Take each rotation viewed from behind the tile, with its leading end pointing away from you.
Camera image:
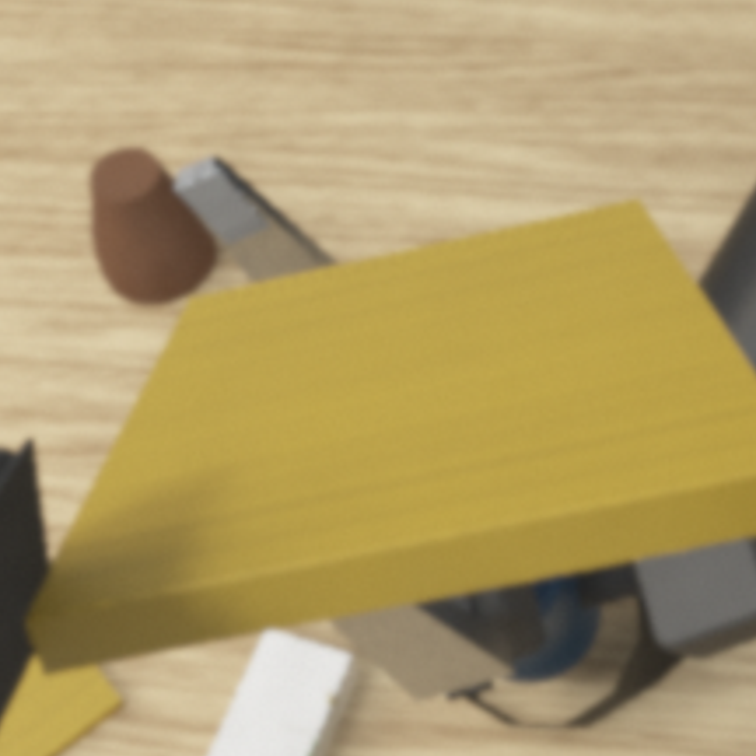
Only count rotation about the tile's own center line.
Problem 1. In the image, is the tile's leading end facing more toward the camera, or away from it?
away
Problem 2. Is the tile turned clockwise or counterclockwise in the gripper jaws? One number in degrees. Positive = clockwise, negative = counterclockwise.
-13
